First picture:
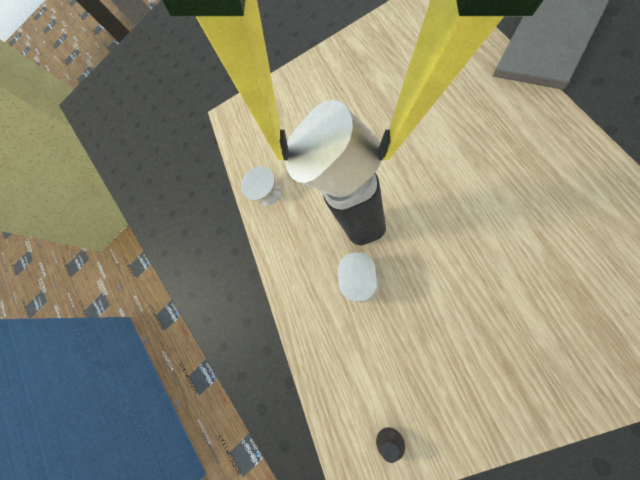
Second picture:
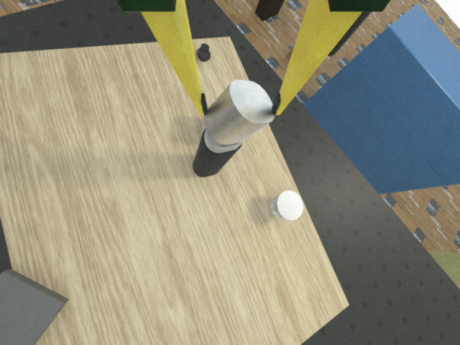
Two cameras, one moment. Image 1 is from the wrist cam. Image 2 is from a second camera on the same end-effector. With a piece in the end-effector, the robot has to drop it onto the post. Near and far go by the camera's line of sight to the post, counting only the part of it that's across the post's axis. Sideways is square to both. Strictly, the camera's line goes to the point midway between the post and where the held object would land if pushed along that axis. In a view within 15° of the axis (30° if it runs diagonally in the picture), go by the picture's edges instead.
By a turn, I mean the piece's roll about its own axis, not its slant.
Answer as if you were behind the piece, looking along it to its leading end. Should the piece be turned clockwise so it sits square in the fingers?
Yes
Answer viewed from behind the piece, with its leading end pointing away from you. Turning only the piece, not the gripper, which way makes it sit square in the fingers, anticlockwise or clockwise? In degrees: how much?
Clockwise, 29.7°
